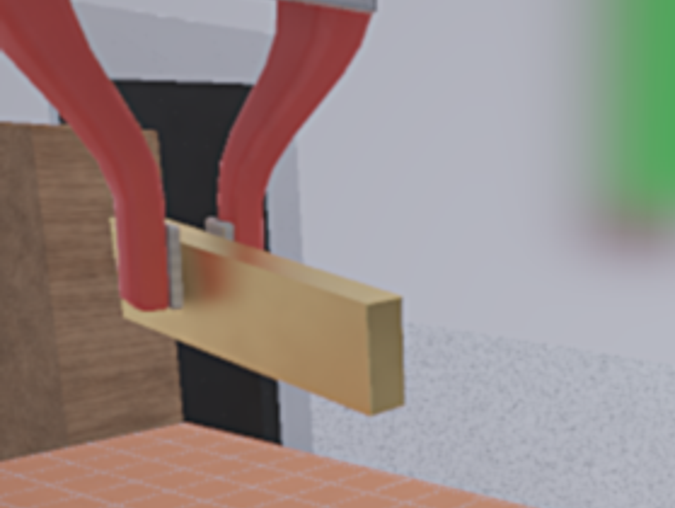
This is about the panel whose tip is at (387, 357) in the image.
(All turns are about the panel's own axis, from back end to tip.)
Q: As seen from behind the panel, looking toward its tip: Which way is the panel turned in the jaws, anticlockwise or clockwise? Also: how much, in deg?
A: Clockwise, 4 degrees
